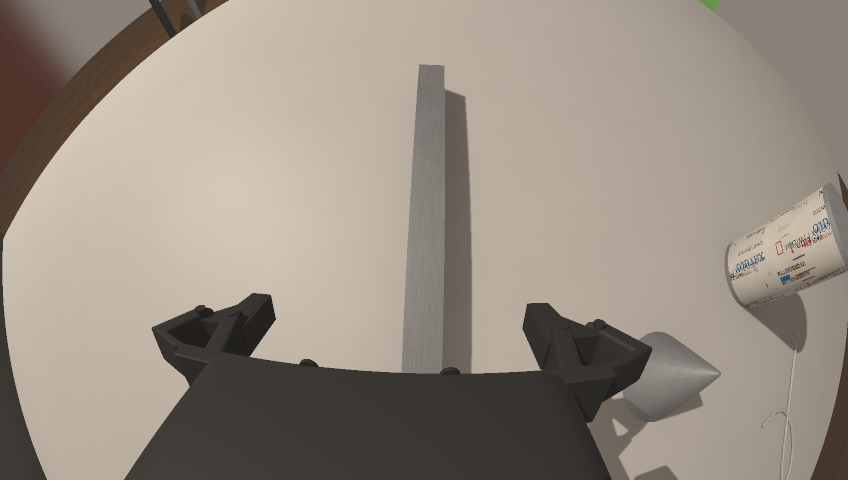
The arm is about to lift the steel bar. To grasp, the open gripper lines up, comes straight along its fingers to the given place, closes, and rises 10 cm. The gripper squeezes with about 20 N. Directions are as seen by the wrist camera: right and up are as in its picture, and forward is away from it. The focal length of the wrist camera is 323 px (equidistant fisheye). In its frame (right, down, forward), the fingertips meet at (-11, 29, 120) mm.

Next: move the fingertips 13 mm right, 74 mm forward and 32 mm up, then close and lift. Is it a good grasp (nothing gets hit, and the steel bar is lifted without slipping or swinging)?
Yes
